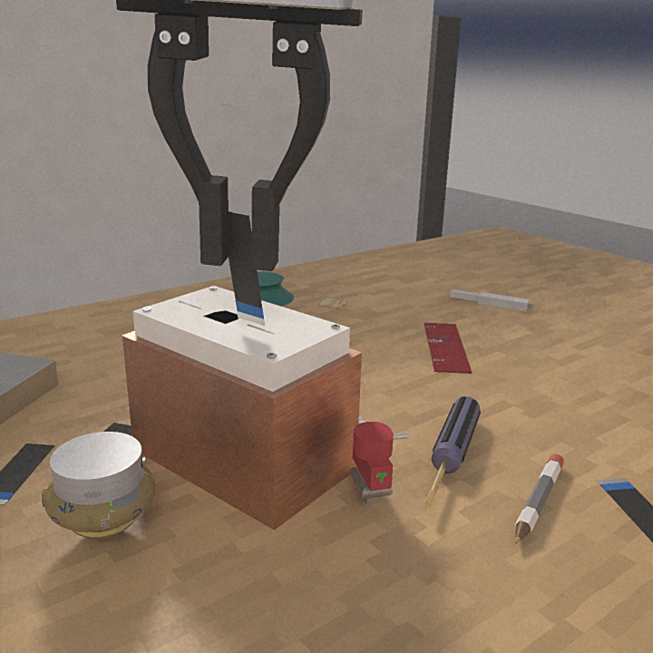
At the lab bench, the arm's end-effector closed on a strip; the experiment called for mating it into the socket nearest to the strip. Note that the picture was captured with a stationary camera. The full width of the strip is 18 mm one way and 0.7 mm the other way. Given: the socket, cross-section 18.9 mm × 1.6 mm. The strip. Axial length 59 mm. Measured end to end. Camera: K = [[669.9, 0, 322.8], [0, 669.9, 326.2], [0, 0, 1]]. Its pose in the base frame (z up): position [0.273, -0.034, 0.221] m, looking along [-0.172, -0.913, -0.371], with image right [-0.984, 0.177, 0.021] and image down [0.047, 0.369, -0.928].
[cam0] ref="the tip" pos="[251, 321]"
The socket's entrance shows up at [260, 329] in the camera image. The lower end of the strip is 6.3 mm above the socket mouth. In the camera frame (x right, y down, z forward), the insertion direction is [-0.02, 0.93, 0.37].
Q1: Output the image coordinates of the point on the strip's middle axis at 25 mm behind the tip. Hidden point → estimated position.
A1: [244, 277]

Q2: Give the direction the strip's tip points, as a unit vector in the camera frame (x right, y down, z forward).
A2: [0.08, 0.87, 0.49]

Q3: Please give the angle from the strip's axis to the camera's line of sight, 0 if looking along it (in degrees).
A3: 62

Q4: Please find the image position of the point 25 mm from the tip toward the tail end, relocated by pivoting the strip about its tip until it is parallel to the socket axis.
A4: [250, 274]

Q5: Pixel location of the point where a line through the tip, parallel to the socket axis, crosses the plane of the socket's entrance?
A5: [251, 333]

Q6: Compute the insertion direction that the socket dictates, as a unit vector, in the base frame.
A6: [0.00, 0.00, -1.00]

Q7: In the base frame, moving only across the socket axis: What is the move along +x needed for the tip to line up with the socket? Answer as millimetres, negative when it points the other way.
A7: -4.9

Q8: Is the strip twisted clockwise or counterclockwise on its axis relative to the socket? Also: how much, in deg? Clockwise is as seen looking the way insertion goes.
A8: 2° counterclockwise

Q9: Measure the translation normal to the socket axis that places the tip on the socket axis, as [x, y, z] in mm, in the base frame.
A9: [-4.9, -4.8, 0.0]

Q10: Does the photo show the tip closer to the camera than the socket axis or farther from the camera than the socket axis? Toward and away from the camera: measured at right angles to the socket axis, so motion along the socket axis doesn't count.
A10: closer

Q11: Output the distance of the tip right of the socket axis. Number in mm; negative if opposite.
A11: -4.5

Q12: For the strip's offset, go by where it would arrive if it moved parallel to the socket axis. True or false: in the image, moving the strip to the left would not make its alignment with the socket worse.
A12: False

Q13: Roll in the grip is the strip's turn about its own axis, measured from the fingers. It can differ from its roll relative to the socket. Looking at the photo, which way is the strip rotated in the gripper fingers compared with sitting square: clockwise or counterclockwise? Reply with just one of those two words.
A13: clockwise

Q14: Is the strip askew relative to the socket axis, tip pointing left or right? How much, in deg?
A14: 7° right

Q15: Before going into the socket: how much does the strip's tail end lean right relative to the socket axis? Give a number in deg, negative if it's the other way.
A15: -7

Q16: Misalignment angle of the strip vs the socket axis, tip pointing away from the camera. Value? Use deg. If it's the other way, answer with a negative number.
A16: +7

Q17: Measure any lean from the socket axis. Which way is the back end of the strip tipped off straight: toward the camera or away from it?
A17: The back end is tipped toward the camera.
